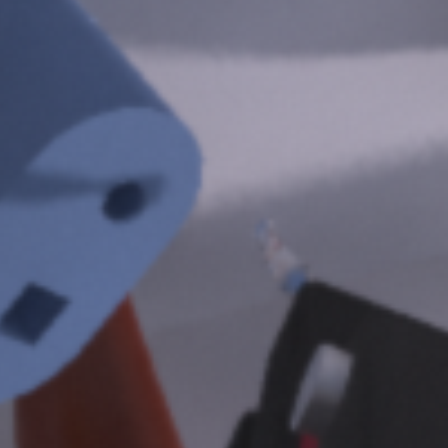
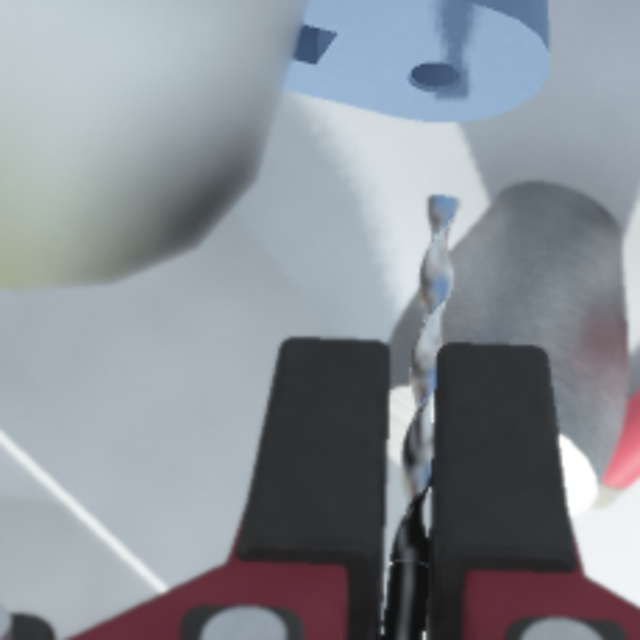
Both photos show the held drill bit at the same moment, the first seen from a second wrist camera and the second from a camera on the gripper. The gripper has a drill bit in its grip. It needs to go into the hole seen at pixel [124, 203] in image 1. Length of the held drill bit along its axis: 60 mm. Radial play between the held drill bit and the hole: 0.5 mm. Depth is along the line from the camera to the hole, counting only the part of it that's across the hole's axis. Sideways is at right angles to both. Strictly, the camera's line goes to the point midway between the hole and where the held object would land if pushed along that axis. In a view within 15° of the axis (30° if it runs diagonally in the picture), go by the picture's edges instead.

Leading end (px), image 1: (262, 229)
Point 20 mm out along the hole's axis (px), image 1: (229, 341)
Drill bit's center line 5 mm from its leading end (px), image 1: (285, 264)
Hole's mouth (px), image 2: (435, 77)
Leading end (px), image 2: (444, 199)
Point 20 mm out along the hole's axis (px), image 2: (430, 289)
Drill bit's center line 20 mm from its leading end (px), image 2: (424, 407)
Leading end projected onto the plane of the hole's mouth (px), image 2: (445, 144)
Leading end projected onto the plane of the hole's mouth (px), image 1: (232, 194)
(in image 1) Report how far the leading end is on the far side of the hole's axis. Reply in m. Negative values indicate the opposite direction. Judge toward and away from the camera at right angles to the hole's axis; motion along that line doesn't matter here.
0.0084
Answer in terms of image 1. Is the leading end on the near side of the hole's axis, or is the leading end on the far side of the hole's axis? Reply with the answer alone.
Far side
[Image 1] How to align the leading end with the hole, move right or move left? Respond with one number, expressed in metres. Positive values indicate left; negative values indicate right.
0.0081
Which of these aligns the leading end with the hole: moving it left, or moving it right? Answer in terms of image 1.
Left
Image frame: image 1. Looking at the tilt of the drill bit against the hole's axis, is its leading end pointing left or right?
Right
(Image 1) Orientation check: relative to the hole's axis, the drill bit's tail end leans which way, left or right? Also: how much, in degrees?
5° left
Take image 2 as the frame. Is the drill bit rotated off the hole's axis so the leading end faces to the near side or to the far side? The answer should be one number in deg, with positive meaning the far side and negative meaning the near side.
3
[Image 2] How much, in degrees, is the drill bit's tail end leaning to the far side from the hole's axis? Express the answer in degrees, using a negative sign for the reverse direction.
-3
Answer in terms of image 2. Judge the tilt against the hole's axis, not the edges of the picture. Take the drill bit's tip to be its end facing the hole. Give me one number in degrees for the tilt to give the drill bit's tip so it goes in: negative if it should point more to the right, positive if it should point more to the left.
+4°
